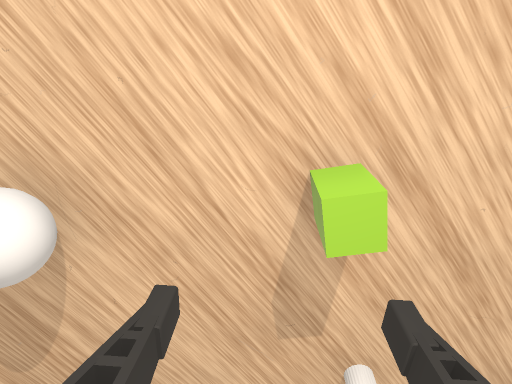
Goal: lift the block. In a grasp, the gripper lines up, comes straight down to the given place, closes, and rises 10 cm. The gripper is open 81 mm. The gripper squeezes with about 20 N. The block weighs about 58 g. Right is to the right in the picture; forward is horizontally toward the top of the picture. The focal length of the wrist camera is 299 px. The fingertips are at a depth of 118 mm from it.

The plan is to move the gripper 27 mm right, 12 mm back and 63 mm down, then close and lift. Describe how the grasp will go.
It's held firmly, and lifts cleanly.

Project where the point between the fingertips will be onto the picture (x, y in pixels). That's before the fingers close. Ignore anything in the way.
(321, 247)
